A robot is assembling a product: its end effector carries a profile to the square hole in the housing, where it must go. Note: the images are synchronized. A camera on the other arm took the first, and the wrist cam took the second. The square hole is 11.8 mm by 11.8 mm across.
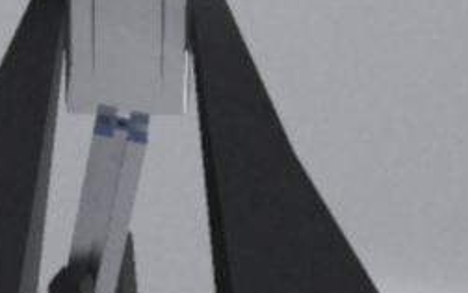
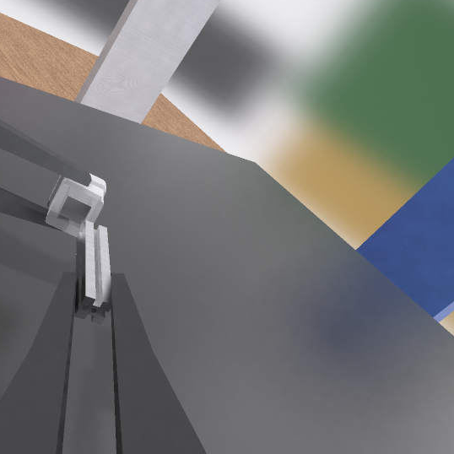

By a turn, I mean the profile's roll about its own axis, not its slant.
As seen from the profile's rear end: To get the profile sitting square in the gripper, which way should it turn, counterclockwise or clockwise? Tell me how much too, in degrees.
counterclockwise, 22°
